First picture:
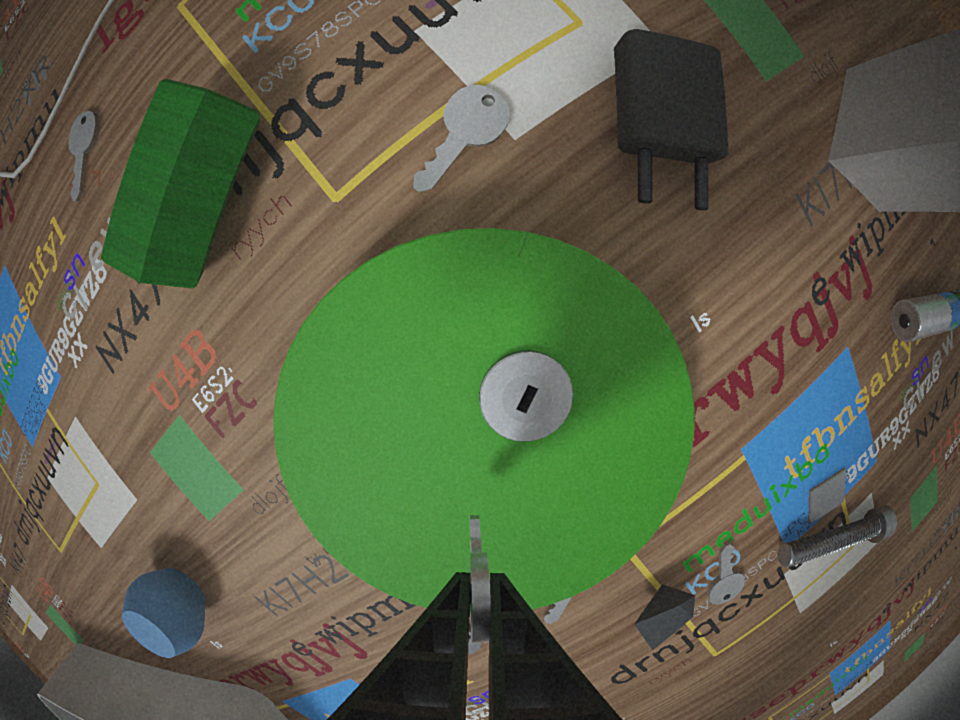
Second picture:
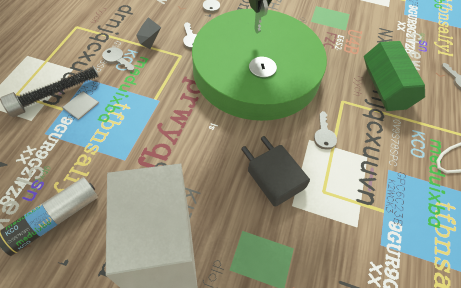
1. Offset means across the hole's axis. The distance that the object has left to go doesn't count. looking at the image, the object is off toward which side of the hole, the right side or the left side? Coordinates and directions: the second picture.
the left side
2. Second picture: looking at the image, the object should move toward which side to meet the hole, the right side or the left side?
the right side
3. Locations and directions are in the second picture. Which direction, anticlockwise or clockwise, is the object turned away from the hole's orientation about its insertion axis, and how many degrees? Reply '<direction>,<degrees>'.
anticlockwise,23.1
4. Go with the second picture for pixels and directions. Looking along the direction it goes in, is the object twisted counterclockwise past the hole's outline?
Yes.
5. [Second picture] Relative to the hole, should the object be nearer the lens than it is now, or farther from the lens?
Nearer
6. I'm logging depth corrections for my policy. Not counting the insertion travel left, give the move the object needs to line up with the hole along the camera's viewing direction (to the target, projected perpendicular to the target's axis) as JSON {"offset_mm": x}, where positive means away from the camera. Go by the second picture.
{"offset_mm": -31}
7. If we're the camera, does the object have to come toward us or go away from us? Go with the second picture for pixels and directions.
toward us
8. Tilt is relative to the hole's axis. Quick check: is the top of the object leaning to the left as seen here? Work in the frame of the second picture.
Yes.
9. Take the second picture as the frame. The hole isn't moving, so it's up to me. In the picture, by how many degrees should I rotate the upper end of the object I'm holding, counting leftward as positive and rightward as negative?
-2.4°
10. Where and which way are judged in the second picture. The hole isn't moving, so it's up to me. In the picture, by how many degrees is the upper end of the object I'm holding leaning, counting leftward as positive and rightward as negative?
2.4°
